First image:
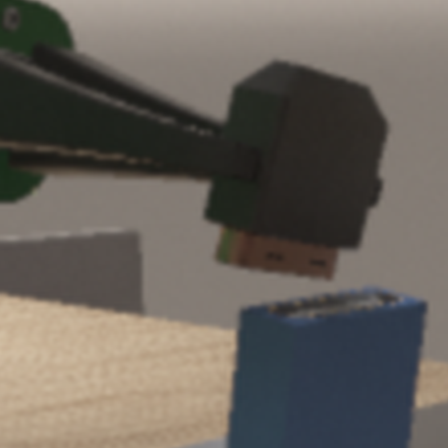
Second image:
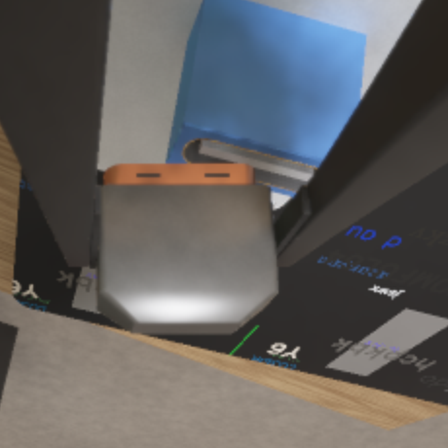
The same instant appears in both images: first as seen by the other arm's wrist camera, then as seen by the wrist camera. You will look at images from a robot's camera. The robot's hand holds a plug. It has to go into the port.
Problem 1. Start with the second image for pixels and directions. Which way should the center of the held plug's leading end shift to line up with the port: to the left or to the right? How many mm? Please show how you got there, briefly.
Leading end at (178, 174), port at (255, 166)
Gap along the axis ≈ 7.8 mm
Pushed straight in, it lands at (183, 144)
Its miss has a component of 74.5 px to the left
Scale that way ≈ 4.5 px/mm
Offset = 74.5 / 4.5 = 16.6 mm
Answer: 16.6 mm right
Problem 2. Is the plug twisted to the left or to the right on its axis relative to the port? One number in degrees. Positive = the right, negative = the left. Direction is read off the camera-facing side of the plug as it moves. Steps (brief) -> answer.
Across its leading end, its midline runs from (104, 174) to (252, 174)
Matched to the port, that would run from (105, 168) to (249, 179)
So it's rolled about 7° to the left
Answer: -7
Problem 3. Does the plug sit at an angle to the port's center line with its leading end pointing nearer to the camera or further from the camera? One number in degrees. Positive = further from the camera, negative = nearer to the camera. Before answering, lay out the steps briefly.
If it were straight, the plug would be seen about 52° from end-on
It's seen about 55° from end-on
Its rear end leans 55 - 52 = 3° further from the camera, so its leading end points nearer to the camera
Answer: -3
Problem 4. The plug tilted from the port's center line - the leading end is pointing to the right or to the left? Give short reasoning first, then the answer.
Leading end at (178, 174)
30 mm back along its center line: (183, 301)
If it were straight, that would be at (157, 297)
The difference has a component of 26.4 px to the right
At about 4.78 px/mm, that's 26.4 / 4.78 = 5.5 mm
Its rear end leans asin(5.5 / 30) = 11° that way, so its leading end points to the left
Answer: left
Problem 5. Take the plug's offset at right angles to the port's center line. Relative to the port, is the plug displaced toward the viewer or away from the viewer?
Toward the viewer
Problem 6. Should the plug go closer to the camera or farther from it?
Farther
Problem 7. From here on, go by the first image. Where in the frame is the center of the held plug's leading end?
(275, 270)
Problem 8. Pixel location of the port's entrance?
(336, 304)
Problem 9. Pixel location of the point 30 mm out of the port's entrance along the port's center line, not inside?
(355, 145)
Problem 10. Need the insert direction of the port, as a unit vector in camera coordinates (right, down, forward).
[-0.10, 0.96, 0.26]
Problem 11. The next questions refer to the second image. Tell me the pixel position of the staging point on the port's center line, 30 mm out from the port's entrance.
(238, 285)
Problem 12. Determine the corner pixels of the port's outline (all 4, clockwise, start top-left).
(191, 135), (334, 173), (313, 195), (180, 160)
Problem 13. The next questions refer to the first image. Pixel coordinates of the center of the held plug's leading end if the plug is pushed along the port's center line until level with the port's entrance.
(270, 313)
